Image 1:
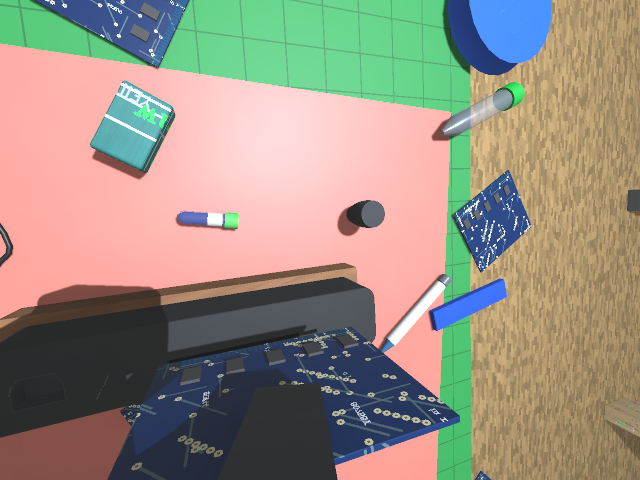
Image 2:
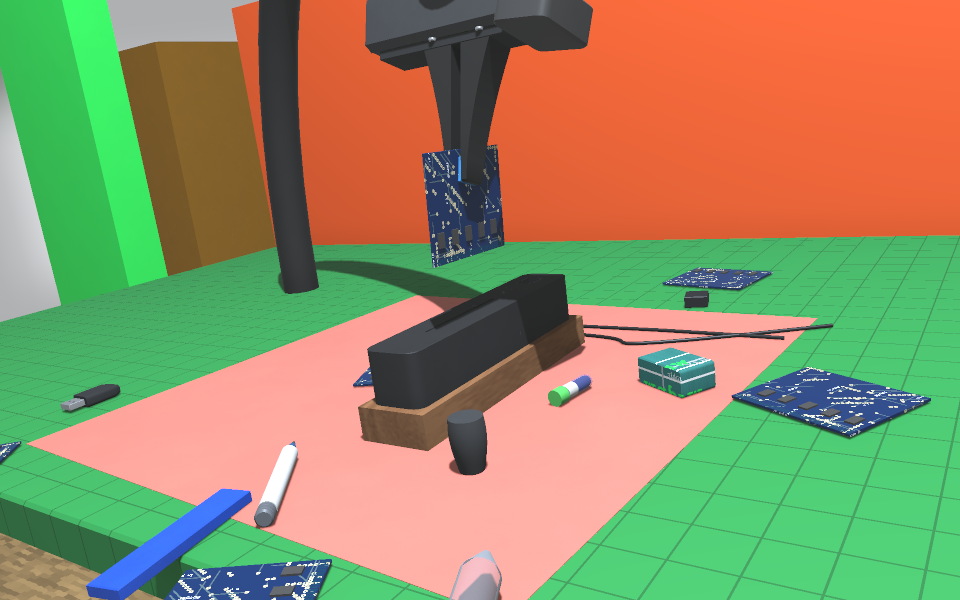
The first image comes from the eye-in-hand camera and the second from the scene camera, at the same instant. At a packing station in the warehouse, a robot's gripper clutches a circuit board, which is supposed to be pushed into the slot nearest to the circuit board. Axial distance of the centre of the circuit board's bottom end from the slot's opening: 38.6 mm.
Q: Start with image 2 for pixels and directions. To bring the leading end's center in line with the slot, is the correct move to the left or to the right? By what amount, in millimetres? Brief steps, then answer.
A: Leading end at (470, 255), slot at (461, 314)
Gap along the axis ≈ 38.6 mm
Pushed straight in, it lands at (478, 316)
Its miss has a component of 17.1 px to the right
Scale that way ≈ 1.59 px/mm
Offset = 17.1 / 1.59 = 10.8 mm
Answer: 10.8 mm left
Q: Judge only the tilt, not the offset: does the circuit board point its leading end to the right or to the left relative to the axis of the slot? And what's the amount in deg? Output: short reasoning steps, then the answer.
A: Leading end at (470, 255)
30 mm back along its center line: (466, 206)
If it were straight, that would be at (464, 207)
The difference has a component of 2.3 px to the right
At about 1.66 px/mm, that's 2.3 / 1.66 = 1.4 mm
Its rear end leans asin(1.4 / 30) = 3° that way, so its leading end points to the left
Answer: 3° left
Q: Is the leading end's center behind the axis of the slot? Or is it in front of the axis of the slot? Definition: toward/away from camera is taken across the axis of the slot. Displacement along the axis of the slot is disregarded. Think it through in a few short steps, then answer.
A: Image 2: leading end at (470, 255), slot at (461, 314)
Image 1: leading end at (264, 345), slot at (248, 345)
Let g be the gap along the axis, d the offset away from image 2's camera, and s the offset to the right in image 2
s ≈ 10.8 mm
In image 2 it looks 34.4 mm out along the axis: 0.97 g + 0.24 d = 34.4
In image 1 it looks 6.0 mm across the axis (right is positive): -0.89 d - 0.45 s = 6.0
Solving: g = 38.5 mm, d = -12.2 mm
Answer: In front
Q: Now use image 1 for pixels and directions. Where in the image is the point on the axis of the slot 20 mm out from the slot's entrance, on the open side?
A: (253, 363)
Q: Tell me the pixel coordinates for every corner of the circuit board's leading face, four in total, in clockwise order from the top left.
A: (164, 364), (347, 327), (347, 330), (164, 368)
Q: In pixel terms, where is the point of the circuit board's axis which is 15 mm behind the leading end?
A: (269, 362)
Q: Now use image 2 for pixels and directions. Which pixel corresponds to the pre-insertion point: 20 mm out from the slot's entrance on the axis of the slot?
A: (457, 283)
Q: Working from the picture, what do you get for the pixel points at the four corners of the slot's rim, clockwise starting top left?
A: (425, 331), (490, 299), (493, 299), (427, 331)
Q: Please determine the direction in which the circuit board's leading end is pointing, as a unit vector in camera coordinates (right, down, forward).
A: [0.08, 0.97, 0.22]
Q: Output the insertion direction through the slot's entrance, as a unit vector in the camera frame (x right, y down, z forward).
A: [0.12, 0.97, 0.23]
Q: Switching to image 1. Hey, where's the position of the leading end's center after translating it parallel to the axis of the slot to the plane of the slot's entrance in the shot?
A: (252, 315)
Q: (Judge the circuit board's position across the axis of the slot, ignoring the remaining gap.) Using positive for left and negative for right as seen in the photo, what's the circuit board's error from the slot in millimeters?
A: -6.7 mm
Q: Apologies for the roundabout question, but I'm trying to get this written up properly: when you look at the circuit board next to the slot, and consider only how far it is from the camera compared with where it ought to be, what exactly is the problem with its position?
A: It's too close to the camera
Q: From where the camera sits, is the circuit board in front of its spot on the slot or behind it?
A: in front
